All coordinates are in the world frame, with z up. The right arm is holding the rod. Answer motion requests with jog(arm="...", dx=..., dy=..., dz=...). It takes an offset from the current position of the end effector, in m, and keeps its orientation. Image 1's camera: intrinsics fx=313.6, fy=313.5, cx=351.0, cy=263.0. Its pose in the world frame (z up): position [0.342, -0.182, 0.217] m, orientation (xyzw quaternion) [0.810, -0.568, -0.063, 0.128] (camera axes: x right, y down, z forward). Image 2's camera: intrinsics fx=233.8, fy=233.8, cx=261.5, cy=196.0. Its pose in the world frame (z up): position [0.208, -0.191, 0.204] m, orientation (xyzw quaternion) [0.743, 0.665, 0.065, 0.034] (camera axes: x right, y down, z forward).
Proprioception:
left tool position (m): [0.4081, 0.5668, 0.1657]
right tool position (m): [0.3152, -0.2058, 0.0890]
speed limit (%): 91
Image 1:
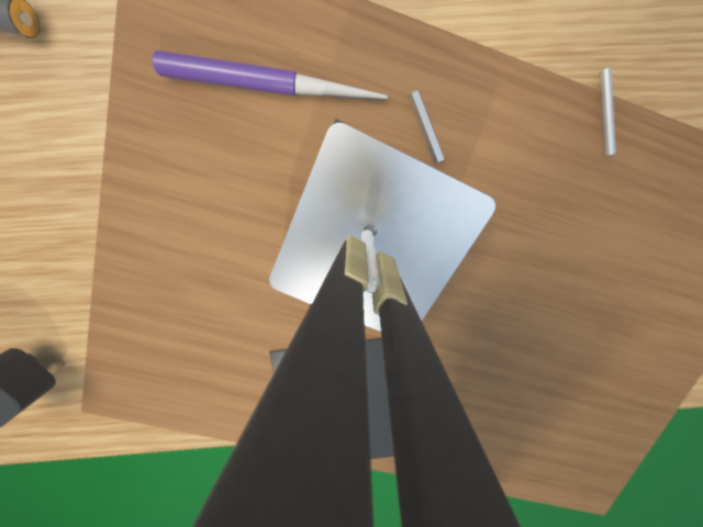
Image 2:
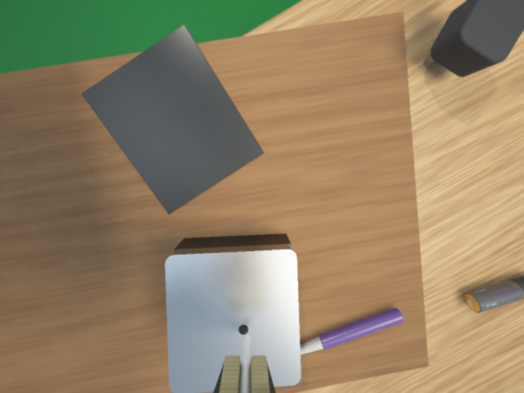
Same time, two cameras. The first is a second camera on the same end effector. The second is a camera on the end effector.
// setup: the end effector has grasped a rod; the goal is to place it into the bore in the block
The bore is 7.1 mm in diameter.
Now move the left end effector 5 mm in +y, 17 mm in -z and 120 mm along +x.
jog(arm="left", dx=0.1200, dy=0.0050, dz=-0.0170)
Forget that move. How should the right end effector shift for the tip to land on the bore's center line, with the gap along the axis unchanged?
jog(arm="right", dx=-0.0003, dy=-0.0023, dz=0.0000)
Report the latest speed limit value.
91%
